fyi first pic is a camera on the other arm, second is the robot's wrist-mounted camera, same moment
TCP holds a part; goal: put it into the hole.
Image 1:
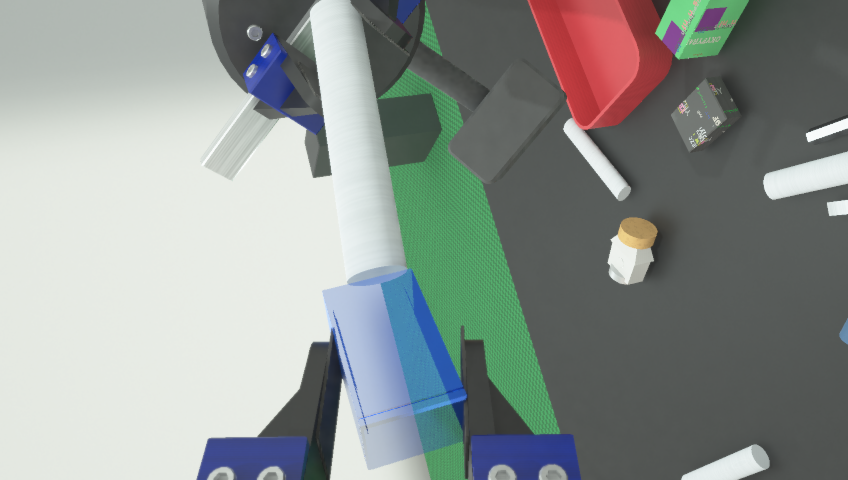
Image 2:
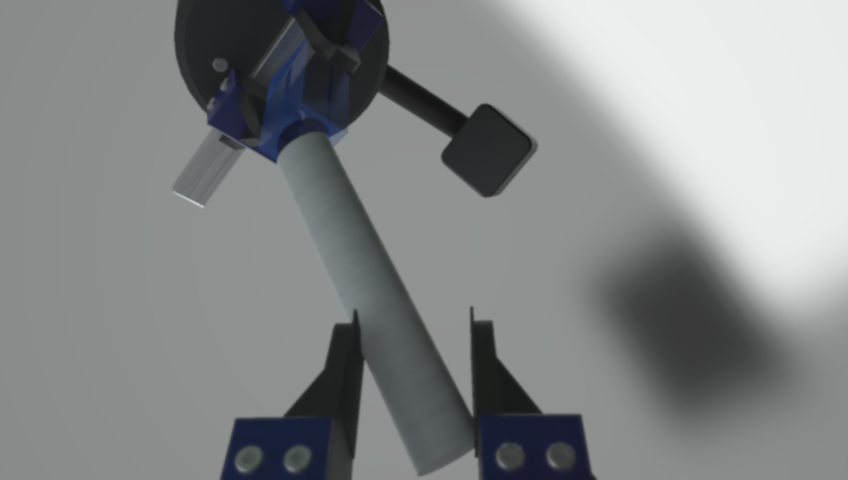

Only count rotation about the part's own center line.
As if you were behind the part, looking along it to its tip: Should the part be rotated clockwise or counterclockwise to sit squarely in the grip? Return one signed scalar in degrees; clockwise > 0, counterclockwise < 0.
+21
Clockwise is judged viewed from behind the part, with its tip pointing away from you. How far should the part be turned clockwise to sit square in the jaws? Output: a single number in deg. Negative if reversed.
+21
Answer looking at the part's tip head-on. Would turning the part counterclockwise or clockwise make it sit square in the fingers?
counterclockwise
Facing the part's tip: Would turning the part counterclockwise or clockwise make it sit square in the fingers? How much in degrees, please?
counterclockwise, 21°
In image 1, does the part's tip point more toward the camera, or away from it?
toward
